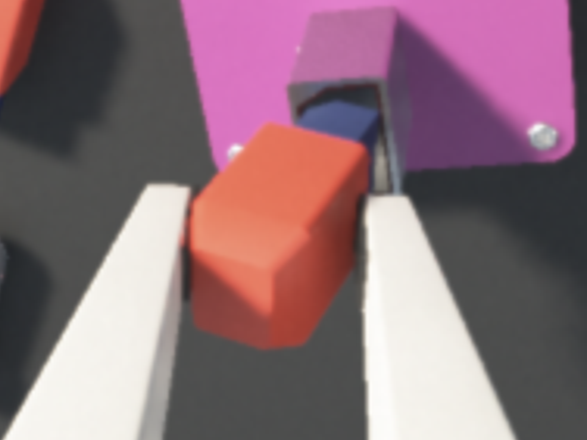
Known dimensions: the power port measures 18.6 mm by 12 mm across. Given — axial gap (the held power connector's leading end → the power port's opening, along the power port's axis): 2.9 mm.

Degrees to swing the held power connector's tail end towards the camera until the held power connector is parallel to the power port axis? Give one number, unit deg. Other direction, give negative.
+6

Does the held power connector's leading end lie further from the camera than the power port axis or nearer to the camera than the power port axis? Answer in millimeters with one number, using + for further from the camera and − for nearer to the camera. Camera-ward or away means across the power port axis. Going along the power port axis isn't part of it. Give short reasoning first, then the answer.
Leading end at x=341, y=151, power port at x=344, y=142
Gap along the axis ≈ 2.9 mm
Pushed straight in, it lands at x=343, y=142
Its miss has a component of 0.2 px further from the camera
Scale that way ≈ 5.56 px/mm
Offset = 0.2 / 5.56 = 0.0 mm
So: 0.0

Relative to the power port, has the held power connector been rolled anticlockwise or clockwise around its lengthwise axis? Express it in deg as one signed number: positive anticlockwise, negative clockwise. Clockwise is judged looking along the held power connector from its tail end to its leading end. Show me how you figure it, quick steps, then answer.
Across its leading end, its midline runs from x=307, y=143 to x=376, y=160
Matched to the power port, that would run from x=308, y=149 to x=376, y=154
So it's rolled about 11° clockwise
So: -11

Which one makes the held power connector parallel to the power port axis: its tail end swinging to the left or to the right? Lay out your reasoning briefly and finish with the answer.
Leading end at x=341, y=151
30 mm back along its center line: x=260, y=260
If it were straight, that would be at x=317, y=260
The difference has a component of 56.2 px to the left
At about 7.36 px/mm, that's 56.2 / 7.36 = 7.6 mm
Its tail end leans asin(7.6 / 30) = 15° that way, so its leading end points to the right
So: right
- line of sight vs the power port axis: 29°
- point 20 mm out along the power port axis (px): x=329, y=209
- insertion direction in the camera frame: [0.15, -0.49, 0.86]
